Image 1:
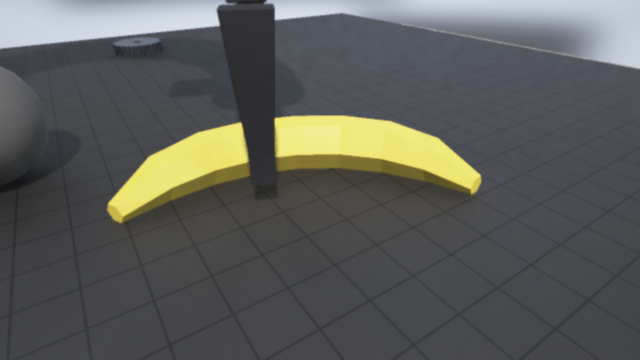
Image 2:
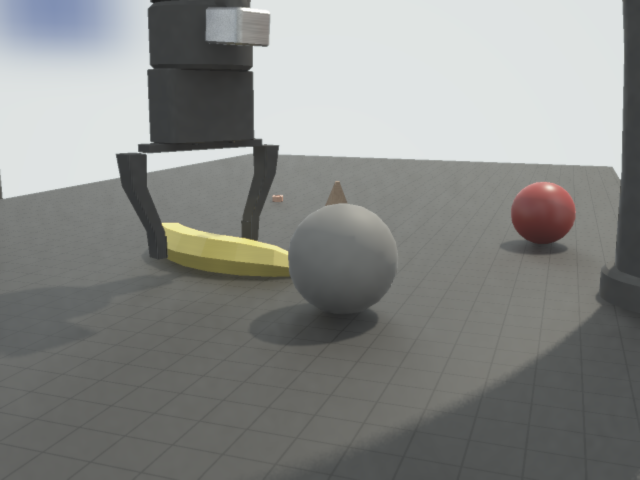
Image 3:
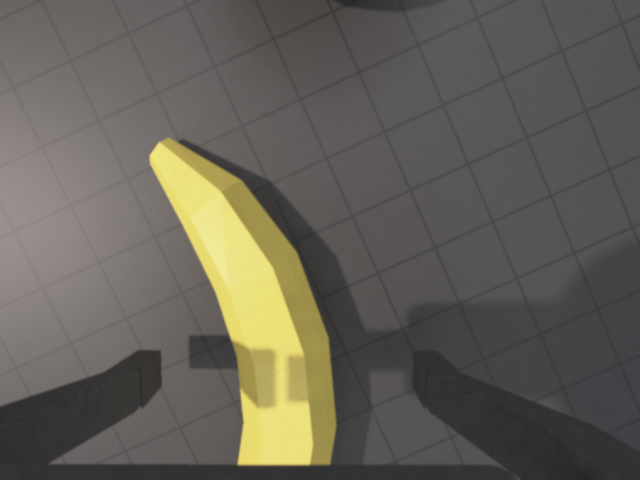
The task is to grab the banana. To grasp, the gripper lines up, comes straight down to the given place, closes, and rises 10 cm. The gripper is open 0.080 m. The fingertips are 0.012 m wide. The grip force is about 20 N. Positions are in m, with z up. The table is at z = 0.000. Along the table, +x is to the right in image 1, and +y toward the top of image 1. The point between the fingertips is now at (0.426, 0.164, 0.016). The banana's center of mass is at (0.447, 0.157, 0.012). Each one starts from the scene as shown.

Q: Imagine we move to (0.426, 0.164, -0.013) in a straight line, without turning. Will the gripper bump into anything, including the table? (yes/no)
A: yes

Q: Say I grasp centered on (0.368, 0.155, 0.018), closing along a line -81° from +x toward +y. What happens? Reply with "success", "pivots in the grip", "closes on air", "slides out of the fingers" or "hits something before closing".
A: slides out of the fingers

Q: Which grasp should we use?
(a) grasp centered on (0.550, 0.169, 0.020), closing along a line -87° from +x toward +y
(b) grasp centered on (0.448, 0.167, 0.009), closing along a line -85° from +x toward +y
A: (b)

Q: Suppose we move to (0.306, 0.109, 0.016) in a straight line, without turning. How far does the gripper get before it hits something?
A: About 0.114 m

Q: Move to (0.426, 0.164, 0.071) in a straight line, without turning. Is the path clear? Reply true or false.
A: true

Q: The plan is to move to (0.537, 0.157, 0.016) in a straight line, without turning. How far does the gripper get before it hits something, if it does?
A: All the way
